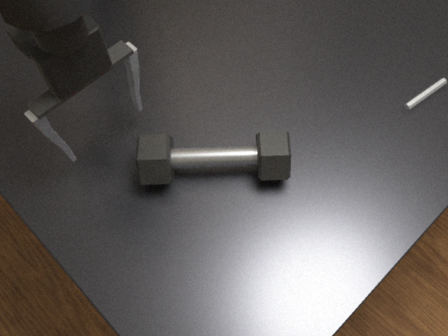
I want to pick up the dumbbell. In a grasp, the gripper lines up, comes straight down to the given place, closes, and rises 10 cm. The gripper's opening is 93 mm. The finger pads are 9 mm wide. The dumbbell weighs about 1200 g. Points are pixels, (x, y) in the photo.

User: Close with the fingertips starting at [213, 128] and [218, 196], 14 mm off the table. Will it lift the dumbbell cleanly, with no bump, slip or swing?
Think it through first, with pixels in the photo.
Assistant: Way in: clear.
The fingers overlap it by 27 mm from their tips.
Width at the pads: 24 mm
Once gripped, the pads press on it head-on.
Weight: about 1200 g
Center of mass: [214, 157], 1 mm horizontally from the middle of where it's gripped
The pads can hold that.
Answer: Yes.
